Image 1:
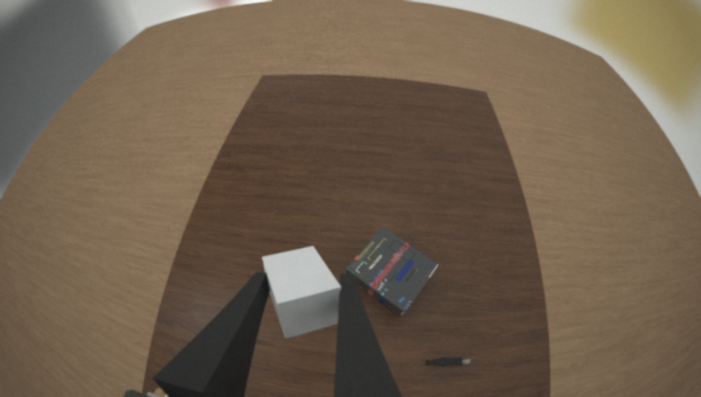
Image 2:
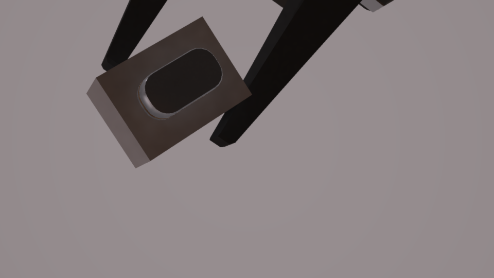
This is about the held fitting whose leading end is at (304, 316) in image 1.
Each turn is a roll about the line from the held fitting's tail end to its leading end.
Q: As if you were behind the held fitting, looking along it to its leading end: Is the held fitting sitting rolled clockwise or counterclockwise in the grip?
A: Counterclockwise
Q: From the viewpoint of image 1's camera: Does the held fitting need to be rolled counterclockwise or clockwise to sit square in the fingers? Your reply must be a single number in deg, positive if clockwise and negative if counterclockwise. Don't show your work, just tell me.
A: +24
